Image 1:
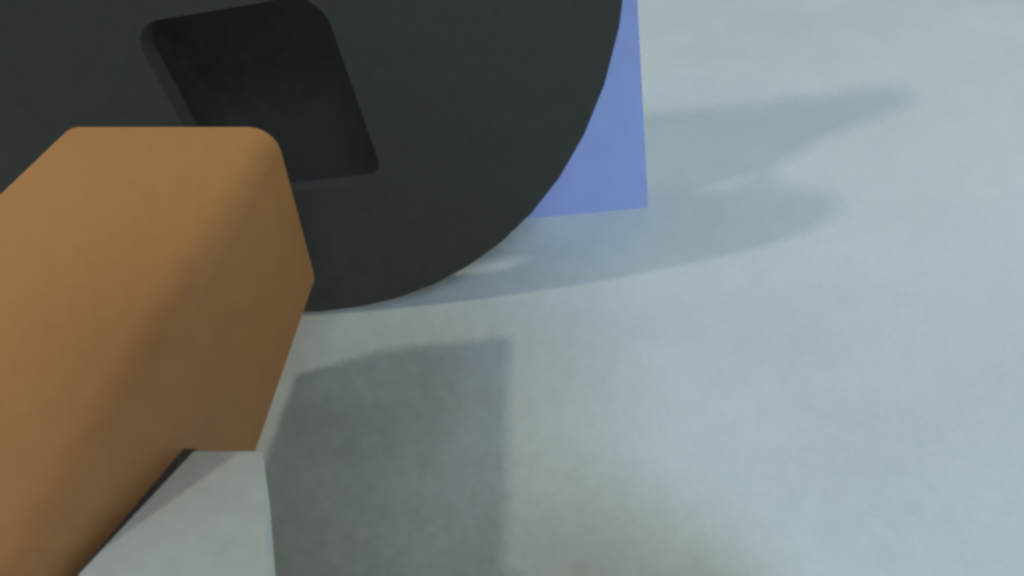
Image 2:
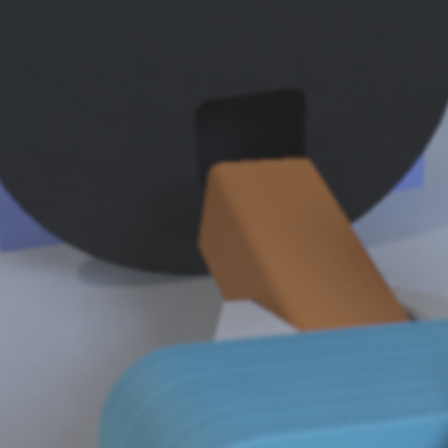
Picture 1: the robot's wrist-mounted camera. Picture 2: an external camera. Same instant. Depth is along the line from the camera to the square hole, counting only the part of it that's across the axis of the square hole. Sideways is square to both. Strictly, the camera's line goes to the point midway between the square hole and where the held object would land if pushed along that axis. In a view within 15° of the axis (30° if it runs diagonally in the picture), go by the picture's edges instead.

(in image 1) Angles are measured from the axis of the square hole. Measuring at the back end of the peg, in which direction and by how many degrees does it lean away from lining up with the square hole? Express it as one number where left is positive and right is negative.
-4°
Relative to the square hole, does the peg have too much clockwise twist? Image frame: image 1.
Yes.
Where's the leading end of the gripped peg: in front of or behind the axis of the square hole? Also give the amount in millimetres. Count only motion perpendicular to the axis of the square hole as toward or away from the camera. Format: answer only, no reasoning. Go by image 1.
7 mm behind
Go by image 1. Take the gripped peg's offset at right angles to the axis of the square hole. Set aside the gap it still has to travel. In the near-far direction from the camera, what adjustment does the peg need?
Move it nearer the camera.
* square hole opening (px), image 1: [265, 108]
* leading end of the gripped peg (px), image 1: [199, 217]
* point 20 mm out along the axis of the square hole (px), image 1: [212, 170]
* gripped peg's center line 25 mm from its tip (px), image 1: [125, 338]
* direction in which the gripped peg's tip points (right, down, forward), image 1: [0.00, -0.67, 0.75]
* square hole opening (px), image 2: [252, 142]
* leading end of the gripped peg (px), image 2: [255, 206]
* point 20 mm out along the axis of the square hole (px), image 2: [267, 180]
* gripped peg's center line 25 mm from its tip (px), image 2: [285, 261]
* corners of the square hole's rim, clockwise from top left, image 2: [192, 102], [307, 85], [308, 180], [199, 197]
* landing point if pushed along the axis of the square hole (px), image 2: [238, 162]
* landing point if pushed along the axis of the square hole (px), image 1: [258, 143]
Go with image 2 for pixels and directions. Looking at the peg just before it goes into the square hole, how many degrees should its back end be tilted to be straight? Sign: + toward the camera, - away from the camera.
+3°
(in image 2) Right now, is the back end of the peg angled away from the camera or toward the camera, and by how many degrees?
Away from the camera, 3 degrees
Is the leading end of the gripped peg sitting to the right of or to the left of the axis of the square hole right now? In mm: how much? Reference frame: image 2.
6 mm left
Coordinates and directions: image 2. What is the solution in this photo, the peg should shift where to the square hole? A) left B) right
B
